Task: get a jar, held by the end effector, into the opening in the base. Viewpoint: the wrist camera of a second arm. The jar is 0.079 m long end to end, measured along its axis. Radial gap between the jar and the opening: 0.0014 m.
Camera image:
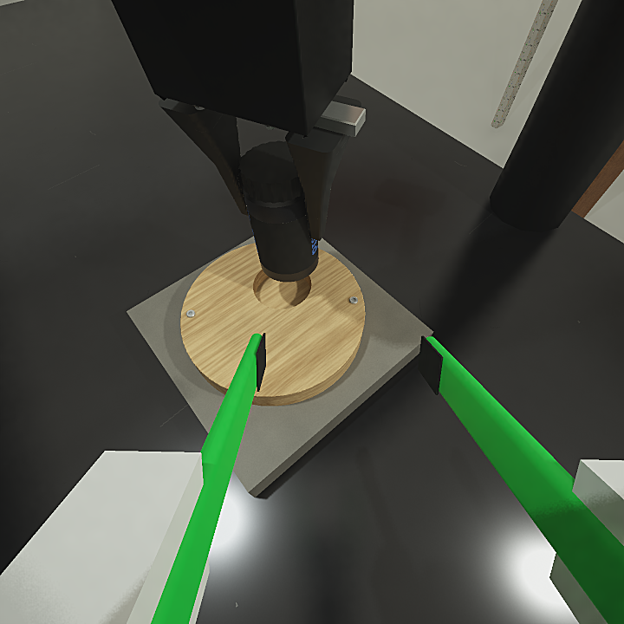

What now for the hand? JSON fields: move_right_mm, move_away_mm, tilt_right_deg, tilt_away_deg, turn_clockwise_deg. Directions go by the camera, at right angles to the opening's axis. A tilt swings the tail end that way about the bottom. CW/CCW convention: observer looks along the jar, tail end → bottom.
{"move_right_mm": -7.5, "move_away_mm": -4.2, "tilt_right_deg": 2, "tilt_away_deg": -3, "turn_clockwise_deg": 0}

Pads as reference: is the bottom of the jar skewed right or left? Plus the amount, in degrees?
right, 3 deg
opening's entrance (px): (282, 284)
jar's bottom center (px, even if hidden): (289, 261)
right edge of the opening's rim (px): (311, 281)
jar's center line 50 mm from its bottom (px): (281, 204)
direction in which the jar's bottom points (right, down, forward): [0.07, 0.57, 0.82]
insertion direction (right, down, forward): [0.03, 0.54, 0.84]
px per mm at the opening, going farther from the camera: 1.1
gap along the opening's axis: 20.5 mm
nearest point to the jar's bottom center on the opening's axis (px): (279, 267)
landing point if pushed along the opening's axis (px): (291, 279)
